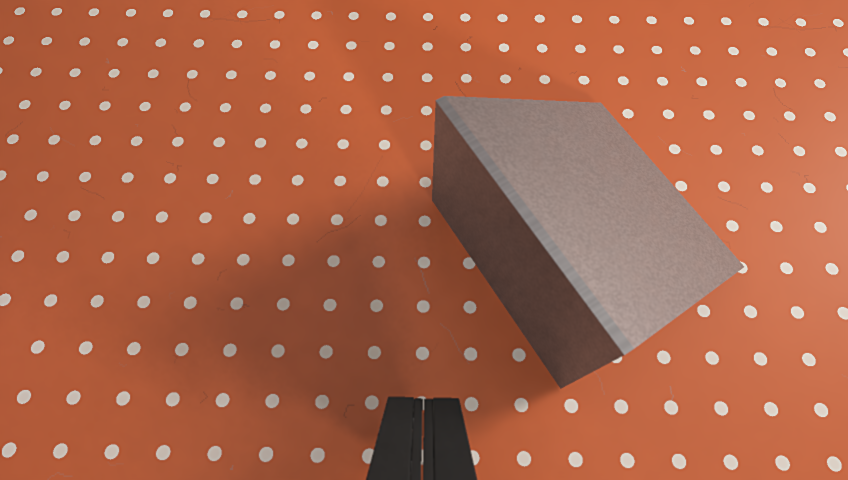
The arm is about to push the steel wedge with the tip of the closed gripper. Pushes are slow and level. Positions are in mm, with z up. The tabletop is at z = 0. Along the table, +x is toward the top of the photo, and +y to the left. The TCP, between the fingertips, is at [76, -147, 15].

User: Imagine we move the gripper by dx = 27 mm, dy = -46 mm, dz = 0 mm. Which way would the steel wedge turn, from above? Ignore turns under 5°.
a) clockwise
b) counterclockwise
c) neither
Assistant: b
